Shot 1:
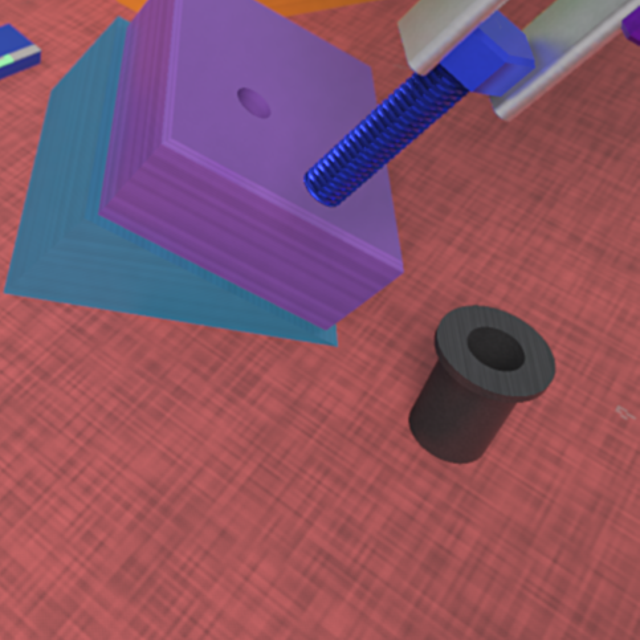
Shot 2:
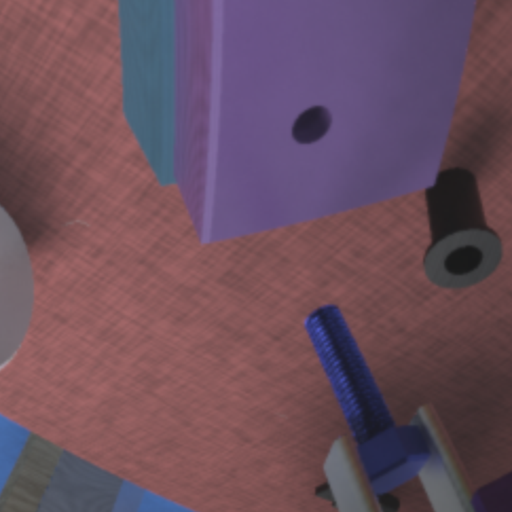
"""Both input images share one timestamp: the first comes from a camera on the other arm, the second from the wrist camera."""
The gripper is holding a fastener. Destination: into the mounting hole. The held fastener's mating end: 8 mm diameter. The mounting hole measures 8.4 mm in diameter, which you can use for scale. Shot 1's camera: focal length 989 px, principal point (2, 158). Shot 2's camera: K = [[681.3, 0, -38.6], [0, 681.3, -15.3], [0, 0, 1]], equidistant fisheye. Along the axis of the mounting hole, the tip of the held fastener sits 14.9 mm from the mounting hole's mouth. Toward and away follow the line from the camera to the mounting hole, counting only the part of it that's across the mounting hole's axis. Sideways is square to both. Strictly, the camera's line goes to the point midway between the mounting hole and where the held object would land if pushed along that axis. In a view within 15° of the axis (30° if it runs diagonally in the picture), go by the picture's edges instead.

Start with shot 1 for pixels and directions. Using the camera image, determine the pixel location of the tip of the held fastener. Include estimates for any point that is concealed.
(321, 189)
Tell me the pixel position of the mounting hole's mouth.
(254, 103)
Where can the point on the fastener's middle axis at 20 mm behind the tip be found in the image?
(404, 114)
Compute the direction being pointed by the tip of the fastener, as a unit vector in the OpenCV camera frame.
[-0.45, 0.61, 0.66]
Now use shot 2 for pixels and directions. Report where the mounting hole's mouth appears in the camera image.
(312, 125)
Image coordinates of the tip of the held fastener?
(321, 316)
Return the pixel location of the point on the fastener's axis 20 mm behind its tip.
(357, 393)
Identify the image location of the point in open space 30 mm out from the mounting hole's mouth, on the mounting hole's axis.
(388, 233)
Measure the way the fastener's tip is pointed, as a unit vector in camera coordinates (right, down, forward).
[0.00, -0.39, 0.92]
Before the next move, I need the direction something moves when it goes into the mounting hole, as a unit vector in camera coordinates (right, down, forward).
[0.00, -0.38, 0.92]
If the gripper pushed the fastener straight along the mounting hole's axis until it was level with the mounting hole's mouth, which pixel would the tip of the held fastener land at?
(296, 266)
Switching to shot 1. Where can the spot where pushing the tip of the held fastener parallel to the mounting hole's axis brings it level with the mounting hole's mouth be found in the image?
(266, 238)
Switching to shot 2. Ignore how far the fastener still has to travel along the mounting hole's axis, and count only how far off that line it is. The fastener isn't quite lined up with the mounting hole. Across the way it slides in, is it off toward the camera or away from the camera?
away
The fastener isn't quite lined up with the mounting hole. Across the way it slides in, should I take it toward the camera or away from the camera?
toward
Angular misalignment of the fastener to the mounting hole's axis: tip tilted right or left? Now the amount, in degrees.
0.2° right
